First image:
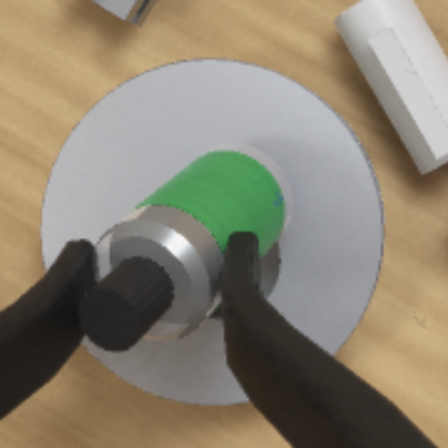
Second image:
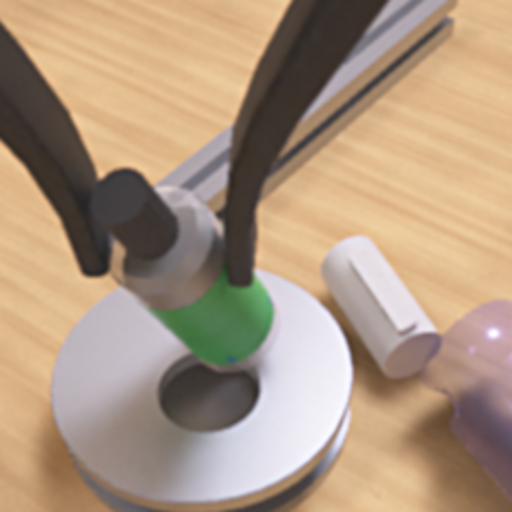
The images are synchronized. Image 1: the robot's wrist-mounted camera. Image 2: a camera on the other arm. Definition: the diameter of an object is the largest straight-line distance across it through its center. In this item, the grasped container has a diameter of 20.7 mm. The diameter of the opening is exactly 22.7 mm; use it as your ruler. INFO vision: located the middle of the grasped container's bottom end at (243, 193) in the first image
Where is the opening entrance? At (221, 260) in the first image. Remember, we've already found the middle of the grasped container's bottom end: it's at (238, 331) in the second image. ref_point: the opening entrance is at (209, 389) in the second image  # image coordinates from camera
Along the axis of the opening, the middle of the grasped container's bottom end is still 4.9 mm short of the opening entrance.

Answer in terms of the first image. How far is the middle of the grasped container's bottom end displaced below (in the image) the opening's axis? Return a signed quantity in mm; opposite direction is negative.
-13

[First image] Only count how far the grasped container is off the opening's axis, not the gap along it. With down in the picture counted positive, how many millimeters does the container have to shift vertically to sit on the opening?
13 mm

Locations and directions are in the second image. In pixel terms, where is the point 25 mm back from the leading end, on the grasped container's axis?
(192, 279)

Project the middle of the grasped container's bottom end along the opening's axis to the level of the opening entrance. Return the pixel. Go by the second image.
(239, 345)

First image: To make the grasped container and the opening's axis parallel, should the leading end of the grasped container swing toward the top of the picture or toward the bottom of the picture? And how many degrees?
17.5° down

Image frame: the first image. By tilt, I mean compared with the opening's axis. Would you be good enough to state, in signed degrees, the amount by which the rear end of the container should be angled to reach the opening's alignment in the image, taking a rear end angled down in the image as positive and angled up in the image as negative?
-17.5°

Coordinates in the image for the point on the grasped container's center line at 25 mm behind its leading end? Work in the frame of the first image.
(188, 245)

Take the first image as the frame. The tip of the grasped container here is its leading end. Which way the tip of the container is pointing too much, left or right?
It points too much to the right.

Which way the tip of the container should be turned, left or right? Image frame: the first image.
It should be turned to the left.

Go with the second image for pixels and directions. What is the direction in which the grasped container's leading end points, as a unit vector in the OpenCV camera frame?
[0.29, 0.24, 0.93]

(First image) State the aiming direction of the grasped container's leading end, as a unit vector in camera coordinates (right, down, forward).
[0.27, -0.42, 0.86]

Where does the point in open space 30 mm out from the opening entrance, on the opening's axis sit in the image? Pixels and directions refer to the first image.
(194, 278)

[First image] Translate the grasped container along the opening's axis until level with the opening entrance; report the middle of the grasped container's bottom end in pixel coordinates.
(247, 192)

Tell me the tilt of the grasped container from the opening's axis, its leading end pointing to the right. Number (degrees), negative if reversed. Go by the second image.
+18.4

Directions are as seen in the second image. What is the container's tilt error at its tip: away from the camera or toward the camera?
The tip is off by 14.1° away from the camera.

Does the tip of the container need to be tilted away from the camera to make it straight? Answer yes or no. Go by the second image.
no

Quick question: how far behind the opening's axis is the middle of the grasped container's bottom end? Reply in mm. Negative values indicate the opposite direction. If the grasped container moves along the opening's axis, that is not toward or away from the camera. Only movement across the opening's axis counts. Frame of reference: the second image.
+11

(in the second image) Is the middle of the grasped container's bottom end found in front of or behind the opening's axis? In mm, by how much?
11 mm behind
